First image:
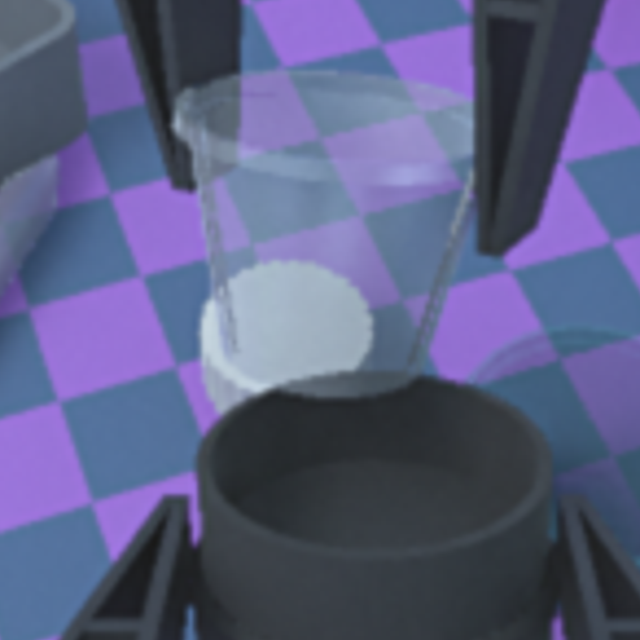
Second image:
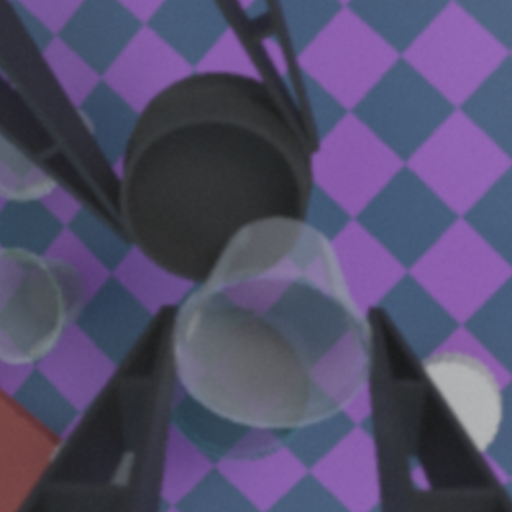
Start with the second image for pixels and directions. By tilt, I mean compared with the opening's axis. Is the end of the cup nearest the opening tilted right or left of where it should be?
right

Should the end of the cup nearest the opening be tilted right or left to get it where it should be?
left

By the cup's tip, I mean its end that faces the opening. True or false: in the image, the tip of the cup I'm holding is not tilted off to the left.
True

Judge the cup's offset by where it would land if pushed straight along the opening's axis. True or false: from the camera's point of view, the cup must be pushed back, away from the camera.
False

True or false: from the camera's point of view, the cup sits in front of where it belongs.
False

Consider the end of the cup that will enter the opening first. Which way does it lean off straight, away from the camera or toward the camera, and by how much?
Toward the camera, 5°

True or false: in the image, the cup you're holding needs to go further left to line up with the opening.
True

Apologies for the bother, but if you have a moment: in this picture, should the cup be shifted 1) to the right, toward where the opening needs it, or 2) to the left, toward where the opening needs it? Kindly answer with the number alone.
2
